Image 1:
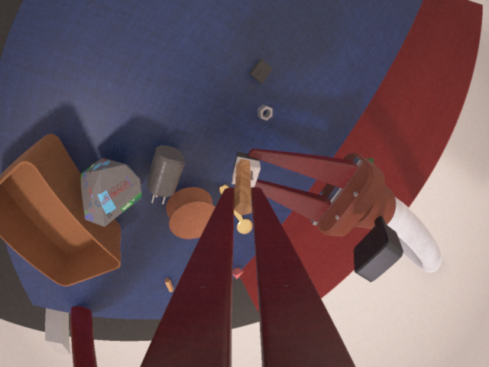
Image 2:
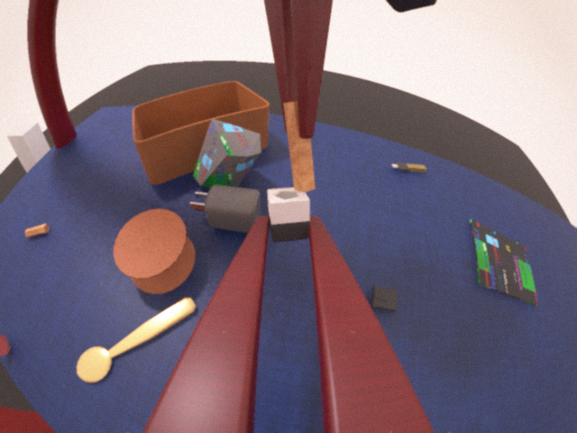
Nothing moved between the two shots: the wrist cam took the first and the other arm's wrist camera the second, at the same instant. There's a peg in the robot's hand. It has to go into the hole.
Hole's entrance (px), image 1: [246, 176]

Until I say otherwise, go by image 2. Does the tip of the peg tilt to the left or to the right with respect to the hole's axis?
Right

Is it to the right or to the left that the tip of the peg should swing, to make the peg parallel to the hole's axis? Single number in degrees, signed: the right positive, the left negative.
-6

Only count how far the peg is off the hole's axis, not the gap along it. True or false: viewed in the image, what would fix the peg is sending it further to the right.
False

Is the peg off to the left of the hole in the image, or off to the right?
It's off to the right.

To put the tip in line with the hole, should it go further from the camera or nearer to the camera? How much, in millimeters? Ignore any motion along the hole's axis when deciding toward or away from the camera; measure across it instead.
6.0 mm nearer

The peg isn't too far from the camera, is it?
Yes, it is.
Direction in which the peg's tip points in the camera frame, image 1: [0.00, -0.65, 0.76]
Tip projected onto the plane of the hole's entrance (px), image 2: [305, 189]
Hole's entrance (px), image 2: [287, 194]

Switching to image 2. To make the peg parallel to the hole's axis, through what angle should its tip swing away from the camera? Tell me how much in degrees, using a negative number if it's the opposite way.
-1

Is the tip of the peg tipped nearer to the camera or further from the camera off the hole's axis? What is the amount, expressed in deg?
1° further
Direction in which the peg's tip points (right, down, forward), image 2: [0.12, 0.87, 0.48]
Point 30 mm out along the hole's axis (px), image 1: [247, 200]
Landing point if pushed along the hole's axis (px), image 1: [243, 164]
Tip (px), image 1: [243, 164]
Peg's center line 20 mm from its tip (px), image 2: [301, 151]

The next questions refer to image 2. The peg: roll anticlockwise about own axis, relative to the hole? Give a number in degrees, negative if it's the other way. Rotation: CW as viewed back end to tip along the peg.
-1
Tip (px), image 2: [305, 188]
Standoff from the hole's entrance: 0.9 mm
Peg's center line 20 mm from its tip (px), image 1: [243, 181]

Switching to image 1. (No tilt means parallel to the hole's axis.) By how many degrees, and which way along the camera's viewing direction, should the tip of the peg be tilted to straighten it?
6° away from the camera

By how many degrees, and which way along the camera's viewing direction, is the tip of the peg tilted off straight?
6° toward the camera
